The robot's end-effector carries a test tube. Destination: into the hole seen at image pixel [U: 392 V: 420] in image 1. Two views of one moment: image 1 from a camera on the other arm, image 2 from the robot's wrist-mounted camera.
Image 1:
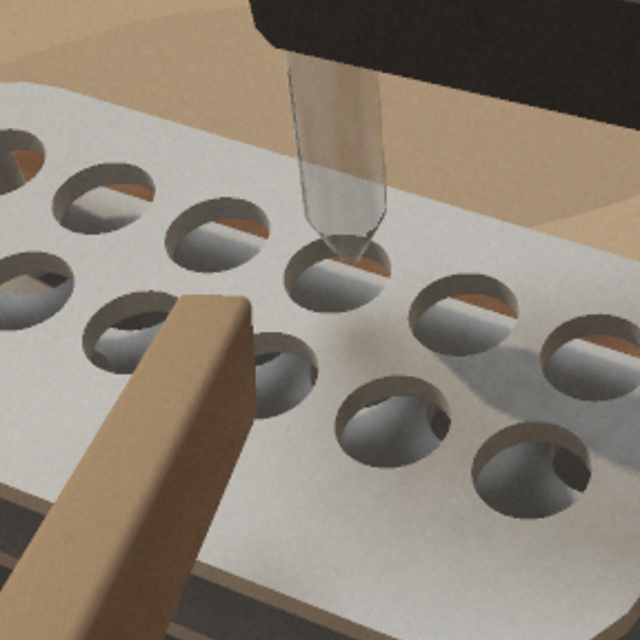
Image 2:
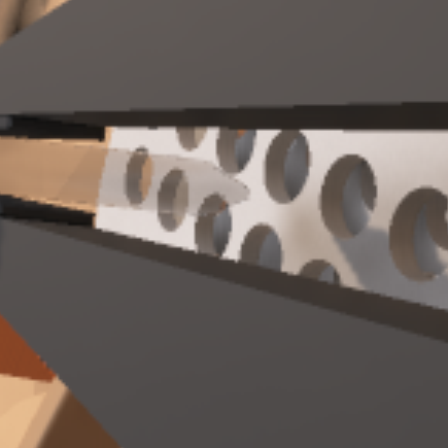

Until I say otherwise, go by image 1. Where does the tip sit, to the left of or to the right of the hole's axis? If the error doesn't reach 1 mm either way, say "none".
none
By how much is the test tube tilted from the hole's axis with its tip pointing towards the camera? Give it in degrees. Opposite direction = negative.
-3
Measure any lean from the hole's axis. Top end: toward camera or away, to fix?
away
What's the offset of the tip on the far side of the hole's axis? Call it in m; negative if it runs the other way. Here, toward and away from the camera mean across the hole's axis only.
0.015
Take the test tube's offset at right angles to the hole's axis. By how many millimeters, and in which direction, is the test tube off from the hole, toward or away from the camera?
15 mm away from the camera
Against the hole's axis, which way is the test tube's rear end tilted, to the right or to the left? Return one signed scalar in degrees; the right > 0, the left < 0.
5
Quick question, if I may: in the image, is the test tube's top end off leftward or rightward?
It is off 5° rightward.
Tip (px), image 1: (350, 256)
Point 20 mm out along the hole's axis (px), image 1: (363, 287)
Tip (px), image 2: (245, 193)
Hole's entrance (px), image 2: (316, 300)
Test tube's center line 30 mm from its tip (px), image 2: (57, 171)
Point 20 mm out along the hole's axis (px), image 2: (182, 285)
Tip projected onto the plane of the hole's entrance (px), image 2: (298, 199)
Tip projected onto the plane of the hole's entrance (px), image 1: (362, 310)
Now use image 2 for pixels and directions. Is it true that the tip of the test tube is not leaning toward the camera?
Yes
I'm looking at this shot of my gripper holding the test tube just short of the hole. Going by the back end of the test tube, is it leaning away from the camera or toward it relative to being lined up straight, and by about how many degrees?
Toward the camera, 5°
